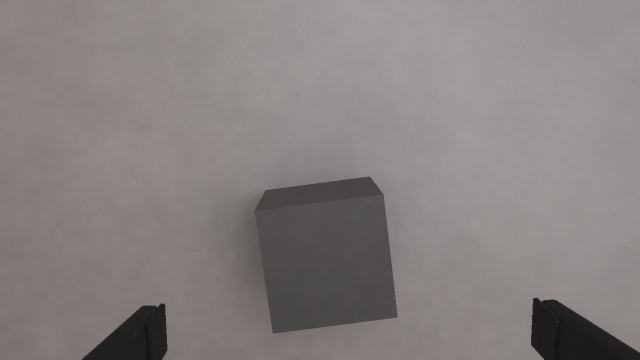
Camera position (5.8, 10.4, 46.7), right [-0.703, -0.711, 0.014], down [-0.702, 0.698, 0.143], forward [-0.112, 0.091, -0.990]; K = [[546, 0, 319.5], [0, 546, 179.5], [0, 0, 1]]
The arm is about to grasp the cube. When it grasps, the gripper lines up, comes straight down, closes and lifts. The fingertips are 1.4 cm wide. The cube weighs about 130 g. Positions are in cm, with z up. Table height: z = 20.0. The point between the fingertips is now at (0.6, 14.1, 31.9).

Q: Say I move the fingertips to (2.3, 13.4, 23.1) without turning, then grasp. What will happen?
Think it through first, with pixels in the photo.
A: Open fingertips: (202, 208) and (438, 205)
Their height above the table: 3.1 cm
Way in: clear.
The fingers overlap it by 2.2 cm from their tips.
Width at the pads: 5.3 cm
Once gripped, the pads press on it head-on.
Weight: about 130 g
Center of mass: (325, 248), 2.2 cm horizontally from the middle of where it's gripped
The pads can hold that.
Answer: It's held firmly, and lifts cleanly.

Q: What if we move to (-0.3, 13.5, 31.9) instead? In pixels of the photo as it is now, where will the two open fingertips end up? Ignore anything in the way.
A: (203, 333) and (567, 328)

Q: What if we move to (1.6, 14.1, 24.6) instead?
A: (196, 238) and (445, 235)

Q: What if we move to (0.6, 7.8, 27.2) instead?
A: (320, 156) and (606, 153)
